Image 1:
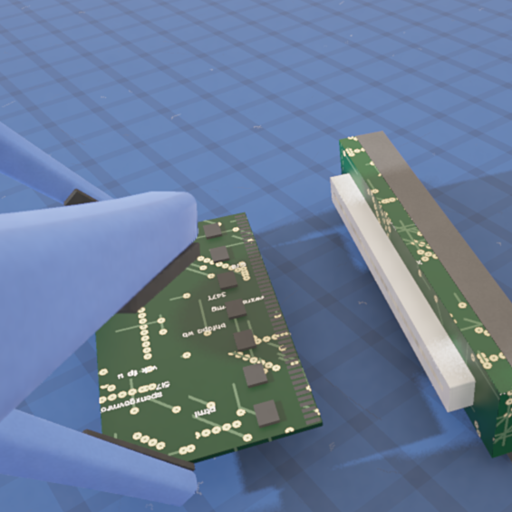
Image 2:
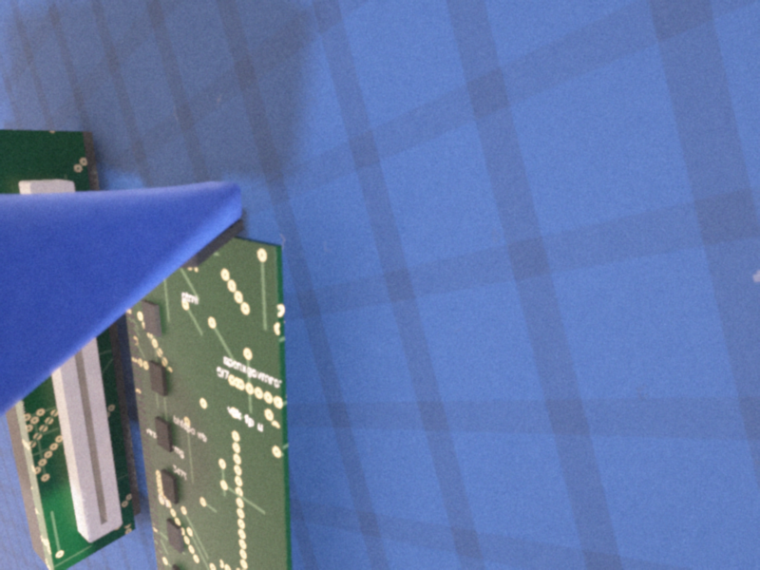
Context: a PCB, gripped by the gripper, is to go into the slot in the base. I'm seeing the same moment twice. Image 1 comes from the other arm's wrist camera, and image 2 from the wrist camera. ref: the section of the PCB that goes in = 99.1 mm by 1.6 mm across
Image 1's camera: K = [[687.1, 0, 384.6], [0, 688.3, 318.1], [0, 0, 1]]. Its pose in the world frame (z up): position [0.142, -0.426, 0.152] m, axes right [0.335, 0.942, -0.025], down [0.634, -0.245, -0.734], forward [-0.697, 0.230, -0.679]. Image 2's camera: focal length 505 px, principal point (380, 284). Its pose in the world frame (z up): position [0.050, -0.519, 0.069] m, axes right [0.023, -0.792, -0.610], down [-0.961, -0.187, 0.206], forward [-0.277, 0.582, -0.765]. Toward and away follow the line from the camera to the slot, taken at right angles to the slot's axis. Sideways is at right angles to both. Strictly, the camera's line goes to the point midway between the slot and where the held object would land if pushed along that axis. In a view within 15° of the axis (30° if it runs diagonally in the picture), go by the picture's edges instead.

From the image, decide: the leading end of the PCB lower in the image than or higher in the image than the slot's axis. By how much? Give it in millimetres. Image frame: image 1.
0 mm

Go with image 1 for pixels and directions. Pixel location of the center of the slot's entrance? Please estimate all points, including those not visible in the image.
(379, 276)

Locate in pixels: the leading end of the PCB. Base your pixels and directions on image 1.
(277, 301)

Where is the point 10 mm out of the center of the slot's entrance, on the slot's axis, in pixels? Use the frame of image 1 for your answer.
(348, 283)

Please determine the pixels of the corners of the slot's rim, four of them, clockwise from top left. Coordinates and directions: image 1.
(335, 195), (439, 381), (439, 386), (336, 200)

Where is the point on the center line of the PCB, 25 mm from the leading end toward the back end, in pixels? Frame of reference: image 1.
(193, 321)

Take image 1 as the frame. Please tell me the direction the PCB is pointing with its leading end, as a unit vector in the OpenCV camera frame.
[0.94, -0.25, 0.23]

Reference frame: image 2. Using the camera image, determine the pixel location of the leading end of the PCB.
(141, 415)

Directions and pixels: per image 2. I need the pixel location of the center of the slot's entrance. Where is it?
(81, 376)

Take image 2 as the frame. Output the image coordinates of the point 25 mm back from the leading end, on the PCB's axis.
(201, 454)

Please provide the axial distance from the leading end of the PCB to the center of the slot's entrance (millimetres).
32 mm

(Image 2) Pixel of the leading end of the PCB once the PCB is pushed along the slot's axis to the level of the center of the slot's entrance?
(82, 376)

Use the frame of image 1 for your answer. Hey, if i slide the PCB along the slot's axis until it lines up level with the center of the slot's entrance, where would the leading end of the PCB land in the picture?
(379, 276)
